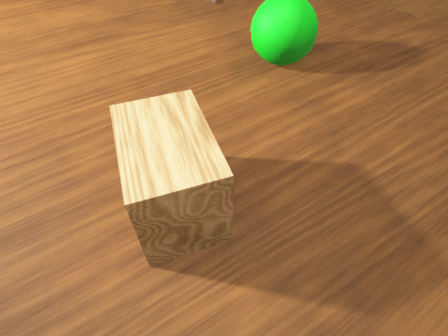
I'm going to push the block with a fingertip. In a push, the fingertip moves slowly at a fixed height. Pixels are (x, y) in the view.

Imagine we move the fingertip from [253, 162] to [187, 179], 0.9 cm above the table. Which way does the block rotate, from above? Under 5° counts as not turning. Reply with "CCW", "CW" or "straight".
CCW
